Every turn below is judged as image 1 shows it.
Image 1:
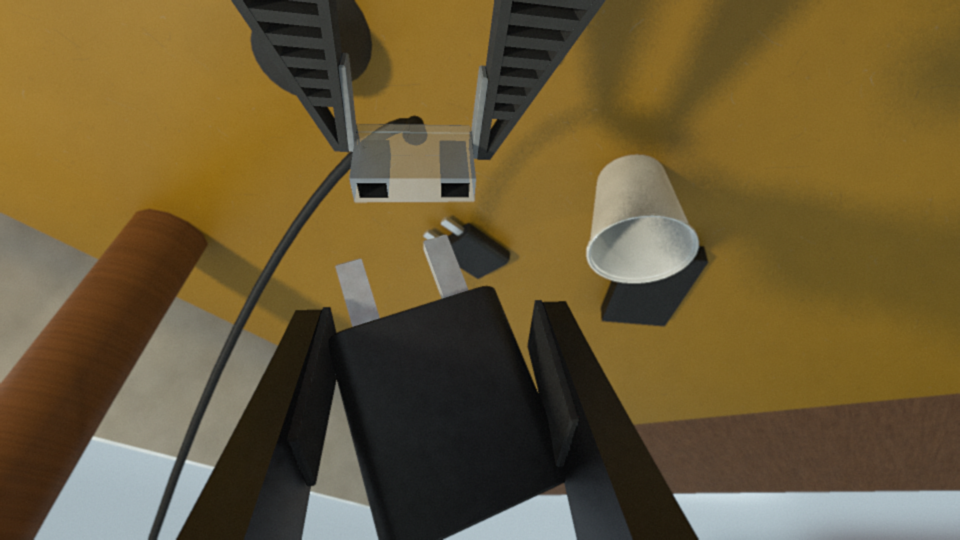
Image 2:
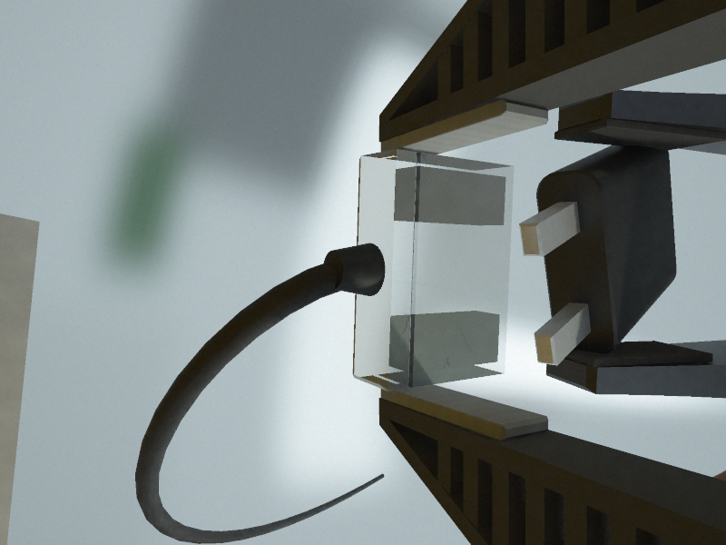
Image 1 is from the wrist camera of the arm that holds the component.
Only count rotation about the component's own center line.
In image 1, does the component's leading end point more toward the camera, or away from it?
away
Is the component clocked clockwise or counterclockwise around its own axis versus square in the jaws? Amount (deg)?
clockwise, 2 degrees
